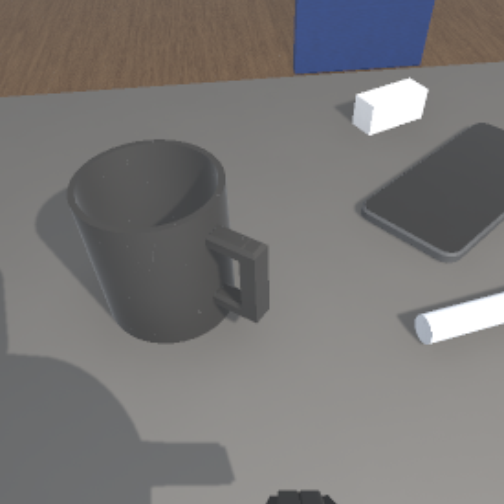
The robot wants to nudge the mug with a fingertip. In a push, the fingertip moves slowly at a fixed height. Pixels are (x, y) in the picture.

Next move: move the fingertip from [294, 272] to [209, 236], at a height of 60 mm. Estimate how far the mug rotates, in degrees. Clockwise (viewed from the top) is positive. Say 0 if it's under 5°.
0
